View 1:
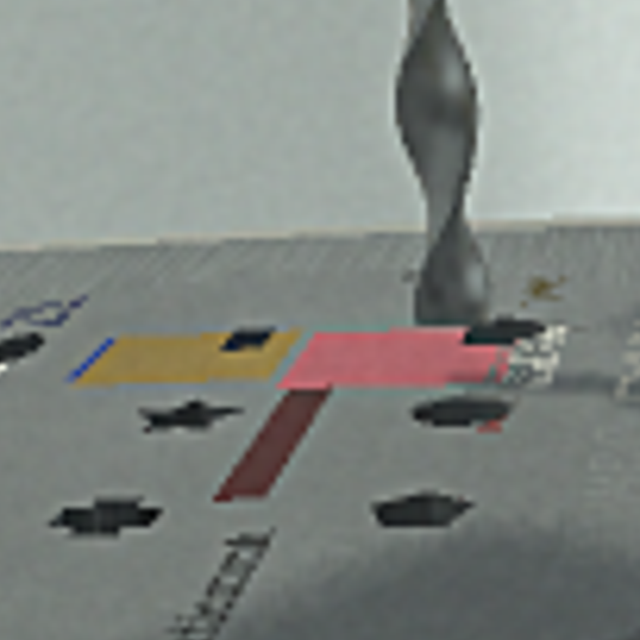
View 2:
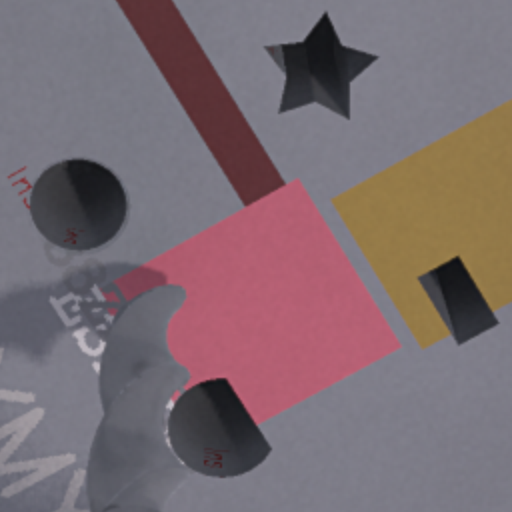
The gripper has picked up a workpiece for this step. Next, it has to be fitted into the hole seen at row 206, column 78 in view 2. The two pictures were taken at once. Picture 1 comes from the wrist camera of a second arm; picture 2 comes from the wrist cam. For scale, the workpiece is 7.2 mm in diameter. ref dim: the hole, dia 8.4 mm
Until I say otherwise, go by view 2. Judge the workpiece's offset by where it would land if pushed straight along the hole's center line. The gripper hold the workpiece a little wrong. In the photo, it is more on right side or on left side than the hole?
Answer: Right side
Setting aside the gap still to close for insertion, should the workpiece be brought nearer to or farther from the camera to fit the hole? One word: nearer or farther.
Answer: nearer
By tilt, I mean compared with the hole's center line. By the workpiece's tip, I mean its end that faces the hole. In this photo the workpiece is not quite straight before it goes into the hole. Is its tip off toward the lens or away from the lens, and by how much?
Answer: Away from the lens, 3°
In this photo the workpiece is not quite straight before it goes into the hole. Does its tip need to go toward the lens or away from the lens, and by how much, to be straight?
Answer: Toward the lens, 3°
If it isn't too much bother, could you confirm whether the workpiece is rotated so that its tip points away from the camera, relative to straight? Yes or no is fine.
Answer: Yes
